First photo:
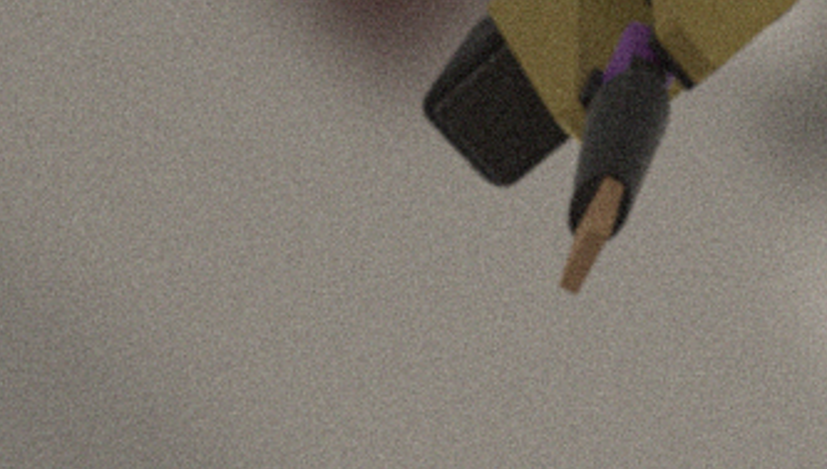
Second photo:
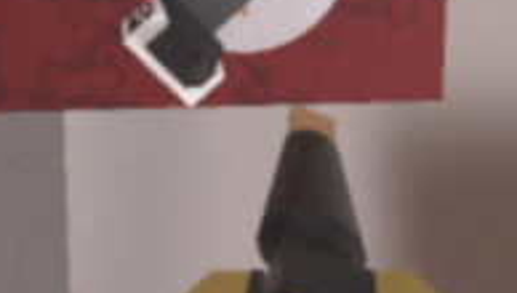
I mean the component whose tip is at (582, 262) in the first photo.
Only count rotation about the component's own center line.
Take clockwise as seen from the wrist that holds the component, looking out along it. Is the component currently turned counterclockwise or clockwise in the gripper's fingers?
clockwise
